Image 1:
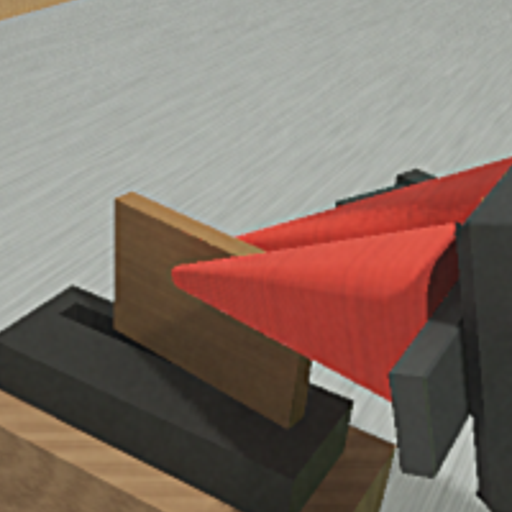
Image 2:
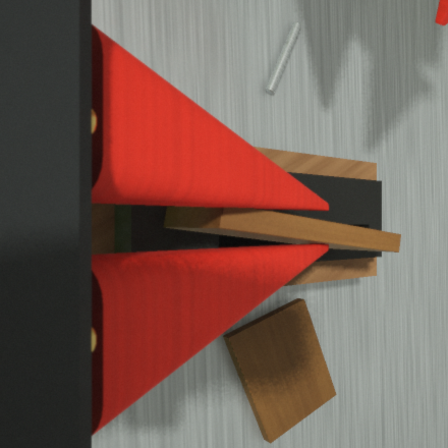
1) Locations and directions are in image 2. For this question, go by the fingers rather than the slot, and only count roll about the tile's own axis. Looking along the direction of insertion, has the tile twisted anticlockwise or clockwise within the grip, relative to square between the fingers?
clockwise
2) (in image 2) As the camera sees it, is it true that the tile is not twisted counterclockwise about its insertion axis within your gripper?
Yes
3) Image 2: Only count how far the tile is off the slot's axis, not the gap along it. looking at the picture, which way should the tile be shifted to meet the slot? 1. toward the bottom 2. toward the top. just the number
1
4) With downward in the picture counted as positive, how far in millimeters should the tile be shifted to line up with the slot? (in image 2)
+1.2 mm
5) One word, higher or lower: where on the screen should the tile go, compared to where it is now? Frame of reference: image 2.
lower
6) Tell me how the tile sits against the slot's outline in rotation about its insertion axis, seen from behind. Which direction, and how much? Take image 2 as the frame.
Clockwise, 9 degrees
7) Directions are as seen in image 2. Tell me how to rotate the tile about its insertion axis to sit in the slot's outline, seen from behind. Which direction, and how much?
Counterclockwise, 9 degrees
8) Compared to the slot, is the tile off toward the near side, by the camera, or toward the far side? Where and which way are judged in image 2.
Toward the near side, 17.0 mm.
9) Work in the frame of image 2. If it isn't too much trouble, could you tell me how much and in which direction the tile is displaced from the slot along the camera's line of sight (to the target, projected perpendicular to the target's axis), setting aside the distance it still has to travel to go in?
17.0 mm toward the camera
